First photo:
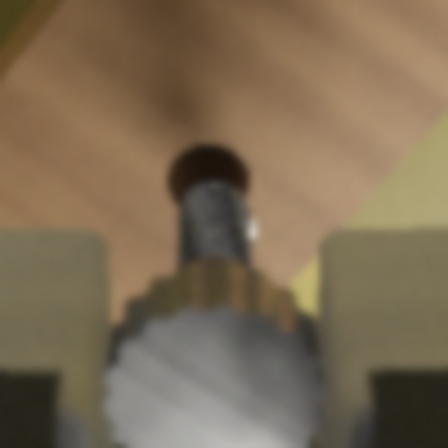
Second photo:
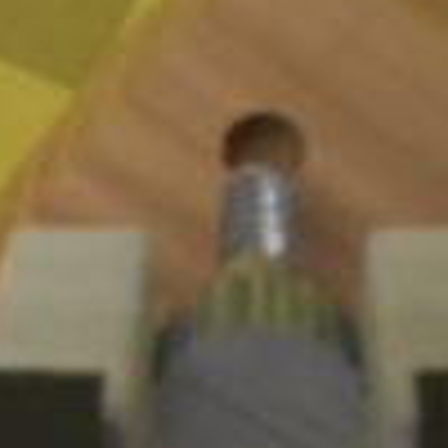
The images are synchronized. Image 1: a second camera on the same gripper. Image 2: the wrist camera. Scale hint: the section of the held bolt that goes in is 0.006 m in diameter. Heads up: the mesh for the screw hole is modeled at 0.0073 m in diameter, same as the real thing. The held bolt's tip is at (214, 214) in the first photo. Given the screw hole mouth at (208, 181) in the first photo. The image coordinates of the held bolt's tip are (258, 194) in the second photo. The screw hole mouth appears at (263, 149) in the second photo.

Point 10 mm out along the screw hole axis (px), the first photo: (208, 234)
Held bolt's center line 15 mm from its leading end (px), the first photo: (215, 305)
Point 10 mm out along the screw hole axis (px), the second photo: (264, 211)
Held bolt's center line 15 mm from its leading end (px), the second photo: (258, 301)
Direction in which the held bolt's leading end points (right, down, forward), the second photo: [-0.01, -0.31, 0.95]
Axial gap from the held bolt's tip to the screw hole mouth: 7.0 mm
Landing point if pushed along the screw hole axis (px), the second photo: (258, 152)
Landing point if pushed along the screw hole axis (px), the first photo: (214, 178)

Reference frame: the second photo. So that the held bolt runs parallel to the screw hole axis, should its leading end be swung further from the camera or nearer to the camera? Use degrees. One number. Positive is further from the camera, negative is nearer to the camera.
0

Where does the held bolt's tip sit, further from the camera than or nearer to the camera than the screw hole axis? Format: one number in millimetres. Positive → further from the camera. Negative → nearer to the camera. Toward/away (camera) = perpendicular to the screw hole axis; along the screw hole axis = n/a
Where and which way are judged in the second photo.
0.3
